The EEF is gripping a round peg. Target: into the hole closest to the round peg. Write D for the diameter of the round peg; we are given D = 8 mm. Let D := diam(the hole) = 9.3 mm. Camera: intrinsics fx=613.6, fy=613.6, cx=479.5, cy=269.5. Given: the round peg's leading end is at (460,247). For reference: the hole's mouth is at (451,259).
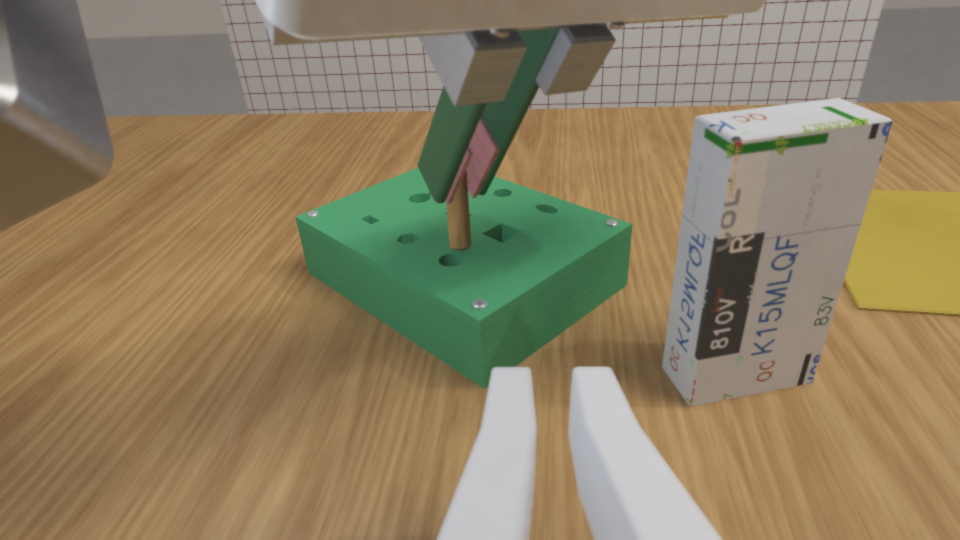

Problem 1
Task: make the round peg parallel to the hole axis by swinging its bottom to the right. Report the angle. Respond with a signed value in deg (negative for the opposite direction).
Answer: 1
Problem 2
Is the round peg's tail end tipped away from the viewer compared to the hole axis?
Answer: yes
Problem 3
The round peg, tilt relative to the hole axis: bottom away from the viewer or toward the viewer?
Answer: toward
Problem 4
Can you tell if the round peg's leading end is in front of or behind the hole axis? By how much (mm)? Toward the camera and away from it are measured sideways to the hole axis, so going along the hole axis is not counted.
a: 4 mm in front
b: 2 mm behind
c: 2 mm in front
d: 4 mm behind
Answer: d
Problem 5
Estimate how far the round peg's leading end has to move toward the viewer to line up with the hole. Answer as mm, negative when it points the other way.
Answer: 4
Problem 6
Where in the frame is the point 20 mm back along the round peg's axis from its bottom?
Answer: (456,194)
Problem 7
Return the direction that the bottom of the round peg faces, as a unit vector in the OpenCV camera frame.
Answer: [0.06, 0.93, 0.36]
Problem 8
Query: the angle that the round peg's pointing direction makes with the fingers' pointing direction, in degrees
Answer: 42°
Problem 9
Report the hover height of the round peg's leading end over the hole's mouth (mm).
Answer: 2 mm
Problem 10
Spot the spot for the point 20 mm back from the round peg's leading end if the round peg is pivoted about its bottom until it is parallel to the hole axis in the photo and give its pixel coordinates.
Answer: (456,197)
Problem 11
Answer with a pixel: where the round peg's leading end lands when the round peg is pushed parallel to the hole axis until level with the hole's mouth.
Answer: (461,252)
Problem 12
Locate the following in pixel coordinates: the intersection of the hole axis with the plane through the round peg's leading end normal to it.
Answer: (450,254)
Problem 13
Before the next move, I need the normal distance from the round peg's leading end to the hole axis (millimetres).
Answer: 6 mm
